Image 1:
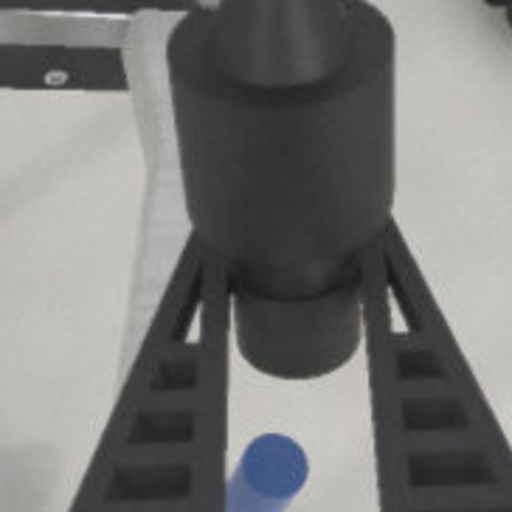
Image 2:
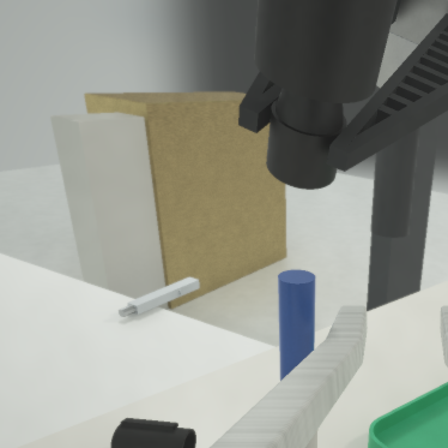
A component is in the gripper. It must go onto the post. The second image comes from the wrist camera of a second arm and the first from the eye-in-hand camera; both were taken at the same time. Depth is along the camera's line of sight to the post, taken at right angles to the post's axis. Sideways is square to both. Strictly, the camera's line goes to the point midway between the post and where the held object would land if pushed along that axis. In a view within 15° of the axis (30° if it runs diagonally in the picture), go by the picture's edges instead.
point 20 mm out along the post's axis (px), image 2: [296, 210]
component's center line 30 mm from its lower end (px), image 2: [319, 51]
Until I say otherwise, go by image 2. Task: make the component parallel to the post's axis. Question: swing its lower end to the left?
no
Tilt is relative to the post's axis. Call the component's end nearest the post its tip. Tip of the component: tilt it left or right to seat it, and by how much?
Right by 7°
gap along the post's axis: 33 mm
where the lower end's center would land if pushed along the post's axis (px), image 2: [301, 287]
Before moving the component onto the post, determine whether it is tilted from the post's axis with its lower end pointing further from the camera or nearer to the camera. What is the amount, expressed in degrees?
further, 23°
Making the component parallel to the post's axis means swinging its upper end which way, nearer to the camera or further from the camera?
further
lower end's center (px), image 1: [298, 335]
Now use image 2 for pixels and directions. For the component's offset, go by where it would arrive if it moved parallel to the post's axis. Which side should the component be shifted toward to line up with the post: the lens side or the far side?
the far side
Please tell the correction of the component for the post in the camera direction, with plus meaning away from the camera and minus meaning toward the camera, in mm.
+8 mm
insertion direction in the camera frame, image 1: [-0.25, 0.50, 0.83]
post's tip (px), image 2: [296, 276]
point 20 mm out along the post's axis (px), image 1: [305, 418]
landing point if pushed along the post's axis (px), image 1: [250, 423]
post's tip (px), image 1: [275, 465]
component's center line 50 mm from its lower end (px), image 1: [280, 33]
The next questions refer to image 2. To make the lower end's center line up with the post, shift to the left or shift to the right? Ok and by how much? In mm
left, 1 mm
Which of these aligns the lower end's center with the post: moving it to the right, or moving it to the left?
left
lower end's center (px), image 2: [301, 168]
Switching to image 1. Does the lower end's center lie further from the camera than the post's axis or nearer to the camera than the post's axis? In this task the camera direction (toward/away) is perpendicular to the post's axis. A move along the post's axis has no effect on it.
further
